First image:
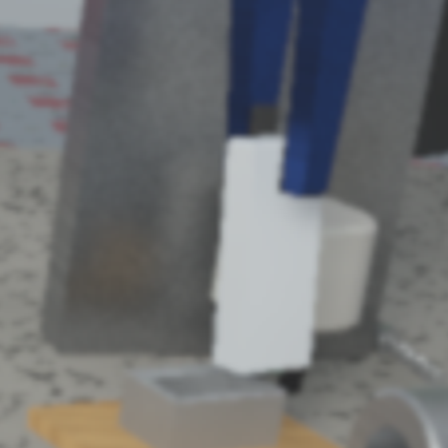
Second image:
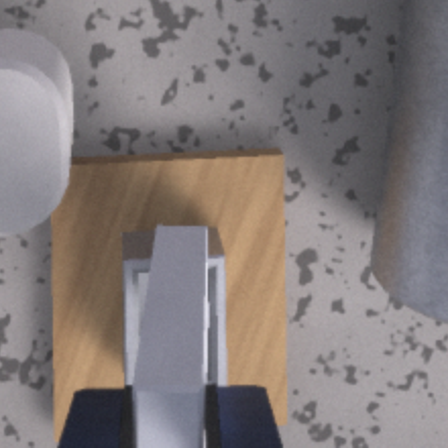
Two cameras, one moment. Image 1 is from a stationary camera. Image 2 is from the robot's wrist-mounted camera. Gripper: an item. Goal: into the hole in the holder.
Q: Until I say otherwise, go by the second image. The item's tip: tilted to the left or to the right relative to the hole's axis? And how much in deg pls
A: right, 8 degrees
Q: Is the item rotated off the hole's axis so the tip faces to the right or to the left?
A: right
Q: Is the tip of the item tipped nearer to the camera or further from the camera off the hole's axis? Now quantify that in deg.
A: 0 degrees
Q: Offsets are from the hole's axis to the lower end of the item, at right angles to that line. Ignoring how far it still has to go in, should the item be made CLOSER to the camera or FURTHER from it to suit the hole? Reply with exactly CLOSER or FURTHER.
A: FURTHER
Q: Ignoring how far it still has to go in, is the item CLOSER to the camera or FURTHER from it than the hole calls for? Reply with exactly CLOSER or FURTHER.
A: CLOSER
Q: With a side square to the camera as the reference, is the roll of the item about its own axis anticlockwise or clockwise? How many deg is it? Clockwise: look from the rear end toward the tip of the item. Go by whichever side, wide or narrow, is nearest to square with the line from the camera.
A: anticlockwise, 5 degrees
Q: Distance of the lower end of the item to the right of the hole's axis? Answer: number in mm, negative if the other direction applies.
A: 3.2
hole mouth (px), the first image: (205,380)
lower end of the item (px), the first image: (261,367)
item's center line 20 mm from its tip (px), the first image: (267,271)
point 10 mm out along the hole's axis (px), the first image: (213,334)
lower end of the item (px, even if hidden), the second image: (182,270)
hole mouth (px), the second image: (175,331)
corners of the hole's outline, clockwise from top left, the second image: (139,276), (210,271), (212,385), (140,390)
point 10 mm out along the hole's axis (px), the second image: (180,362)
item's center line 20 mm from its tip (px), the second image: (177,333)
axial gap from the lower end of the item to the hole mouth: 2.5 mm
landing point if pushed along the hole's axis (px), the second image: (181,264)
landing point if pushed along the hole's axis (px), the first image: (259,378)
